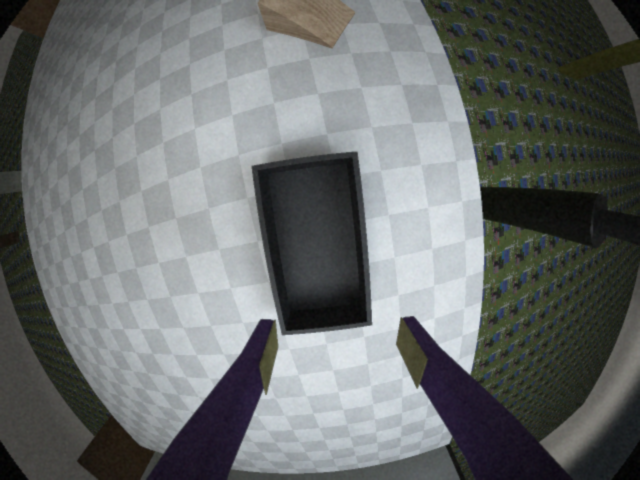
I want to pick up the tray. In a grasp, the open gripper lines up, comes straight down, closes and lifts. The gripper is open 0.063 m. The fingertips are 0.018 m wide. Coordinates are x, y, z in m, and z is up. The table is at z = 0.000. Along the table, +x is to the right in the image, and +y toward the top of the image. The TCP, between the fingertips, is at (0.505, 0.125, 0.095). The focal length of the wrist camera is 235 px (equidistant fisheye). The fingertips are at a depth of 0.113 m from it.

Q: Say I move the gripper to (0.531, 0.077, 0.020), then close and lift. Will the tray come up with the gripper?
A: No.

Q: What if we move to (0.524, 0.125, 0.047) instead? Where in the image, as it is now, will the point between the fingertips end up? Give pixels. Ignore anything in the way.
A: (360, 294)
